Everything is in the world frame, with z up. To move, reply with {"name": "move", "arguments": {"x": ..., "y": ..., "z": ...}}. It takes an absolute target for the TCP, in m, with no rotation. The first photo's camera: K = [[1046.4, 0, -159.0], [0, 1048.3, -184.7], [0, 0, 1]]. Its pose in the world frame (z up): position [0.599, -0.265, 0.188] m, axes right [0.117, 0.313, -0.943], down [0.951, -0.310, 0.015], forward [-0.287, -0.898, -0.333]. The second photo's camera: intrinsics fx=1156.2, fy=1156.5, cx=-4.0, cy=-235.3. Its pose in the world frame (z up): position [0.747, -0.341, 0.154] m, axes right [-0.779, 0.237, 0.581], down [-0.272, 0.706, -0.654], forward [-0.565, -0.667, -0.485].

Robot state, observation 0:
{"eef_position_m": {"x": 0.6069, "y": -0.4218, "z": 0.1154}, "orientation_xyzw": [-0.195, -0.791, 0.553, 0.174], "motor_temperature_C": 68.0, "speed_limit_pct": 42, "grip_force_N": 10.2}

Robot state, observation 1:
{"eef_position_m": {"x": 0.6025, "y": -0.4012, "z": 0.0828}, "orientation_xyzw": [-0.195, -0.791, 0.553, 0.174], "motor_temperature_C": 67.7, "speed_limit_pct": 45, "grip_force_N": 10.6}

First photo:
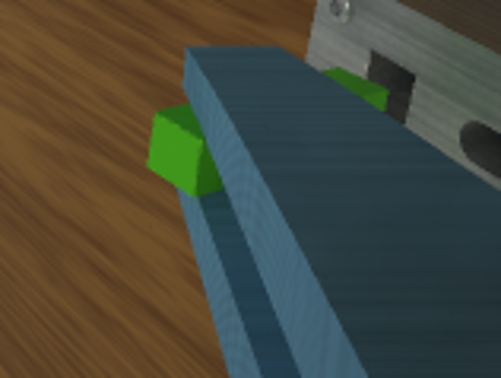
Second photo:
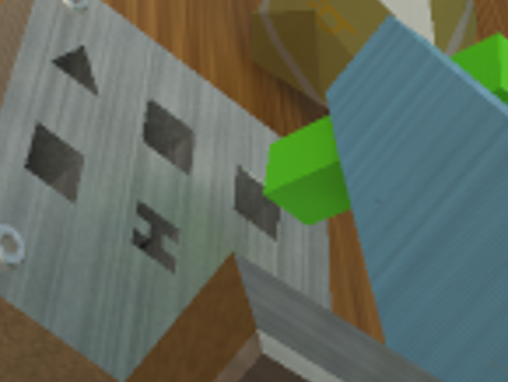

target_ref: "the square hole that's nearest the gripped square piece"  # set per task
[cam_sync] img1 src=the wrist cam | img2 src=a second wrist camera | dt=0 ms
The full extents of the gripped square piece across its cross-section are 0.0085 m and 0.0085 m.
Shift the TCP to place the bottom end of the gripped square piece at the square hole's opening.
{"name": "move", "arguments": {"x": 0.6007, "y": -0.4022, "z": 0.0756}}

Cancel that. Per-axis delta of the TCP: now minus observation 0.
{"x": -0.0044, "y": 0.0206, "z": -0.0326}

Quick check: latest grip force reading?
10.6 N
